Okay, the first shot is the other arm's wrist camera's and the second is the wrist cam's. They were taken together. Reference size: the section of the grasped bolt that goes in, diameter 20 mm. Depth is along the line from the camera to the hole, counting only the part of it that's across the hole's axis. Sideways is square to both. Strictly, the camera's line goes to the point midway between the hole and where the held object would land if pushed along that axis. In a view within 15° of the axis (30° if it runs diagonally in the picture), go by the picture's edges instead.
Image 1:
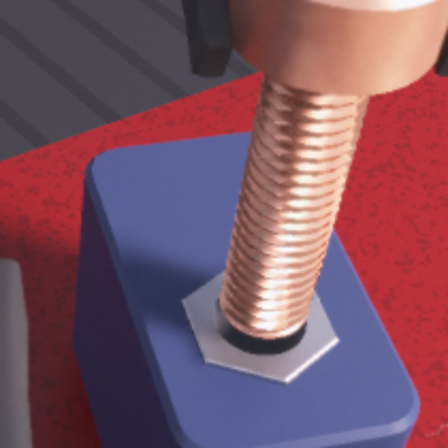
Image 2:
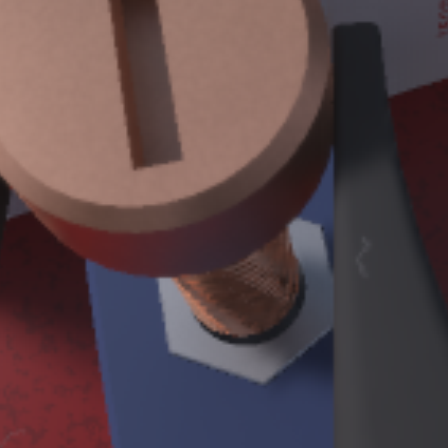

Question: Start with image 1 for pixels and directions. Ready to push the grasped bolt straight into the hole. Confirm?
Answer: Yes. It's lined up and straight, so push it straight in.
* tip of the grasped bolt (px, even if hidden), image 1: (263, 305)
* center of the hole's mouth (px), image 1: (259, 318)
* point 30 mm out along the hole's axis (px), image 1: (282, 223)
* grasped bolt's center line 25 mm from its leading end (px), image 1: (282, 225)
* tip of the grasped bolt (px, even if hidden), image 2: (242, 282)
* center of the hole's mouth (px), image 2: (246, 288)
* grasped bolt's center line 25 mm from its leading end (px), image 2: (224, 241)
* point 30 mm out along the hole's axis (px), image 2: (224, 238)
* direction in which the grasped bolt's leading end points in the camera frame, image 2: [0.08, 0.42, 0.90]
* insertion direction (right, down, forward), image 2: [0.08, 0.42, 0.90]
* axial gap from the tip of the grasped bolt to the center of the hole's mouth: 4.3 mm
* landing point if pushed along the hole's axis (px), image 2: (245, 288)
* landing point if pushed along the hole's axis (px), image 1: (260, 318)
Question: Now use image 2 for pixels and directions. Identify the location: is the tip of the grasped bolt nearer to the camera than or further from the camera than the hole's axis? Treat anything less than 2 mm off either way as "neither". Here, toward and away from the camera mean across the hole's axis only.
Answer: neither
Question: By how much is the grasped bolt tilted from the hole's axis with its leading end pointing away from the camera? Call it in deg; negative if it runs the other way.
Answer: 0
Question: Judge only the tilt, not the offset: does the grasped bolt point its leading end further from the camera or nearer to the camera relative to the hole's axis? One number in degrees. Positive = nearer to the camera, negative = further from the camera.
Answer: 0
